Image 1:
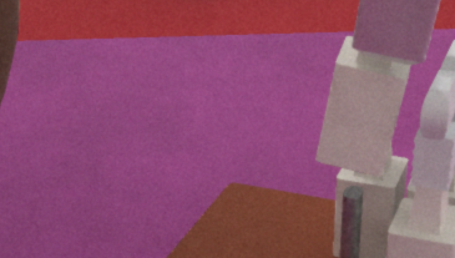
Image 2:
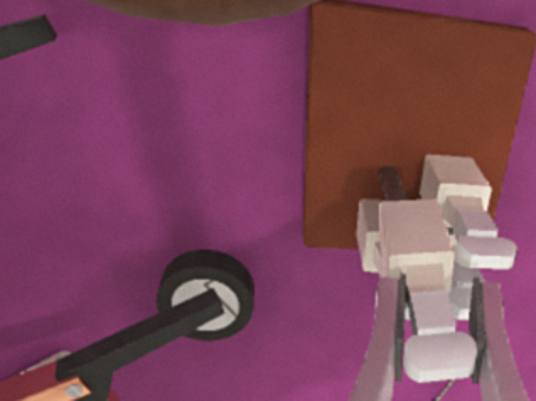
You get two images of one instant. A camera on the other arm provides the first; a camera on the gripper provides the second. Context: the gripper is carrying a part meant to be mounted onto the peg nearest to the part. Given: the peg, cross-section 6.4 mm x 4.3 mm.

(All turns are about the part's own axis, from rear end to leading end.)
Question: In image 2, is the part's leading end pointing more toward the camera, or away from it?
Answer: away
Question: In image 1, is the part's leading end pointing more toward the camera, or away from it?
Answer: away
